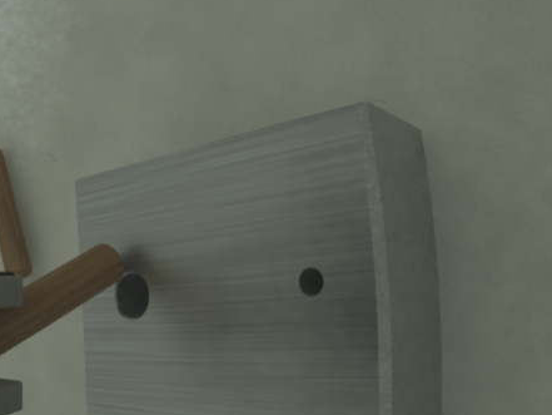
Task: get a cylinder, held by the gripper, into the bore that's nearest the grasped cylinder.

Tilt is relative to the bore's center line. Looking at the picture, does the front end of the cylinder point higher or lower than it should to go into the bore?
higher

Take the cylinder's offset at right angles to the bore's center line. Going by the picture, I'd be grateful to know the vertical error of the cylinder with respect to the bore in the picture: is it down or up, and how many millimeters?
Up, 7.0 mm

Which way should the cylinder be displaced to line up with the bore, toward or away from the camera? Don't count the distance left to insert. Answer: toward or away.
toward

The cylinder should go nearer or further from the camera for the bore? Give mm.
Nearer, 2.7 mm.

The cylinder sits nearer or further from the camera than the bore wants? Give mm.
Further, 2.7 mm.

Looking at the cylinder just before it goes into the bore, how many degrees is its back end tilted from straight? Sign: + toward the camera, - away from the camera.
-2°

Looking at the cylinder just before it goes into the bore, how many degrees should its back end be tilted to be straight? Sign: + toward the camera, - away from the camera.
+2°

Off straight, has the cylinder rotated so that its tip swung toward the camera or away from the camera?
Toward the camera
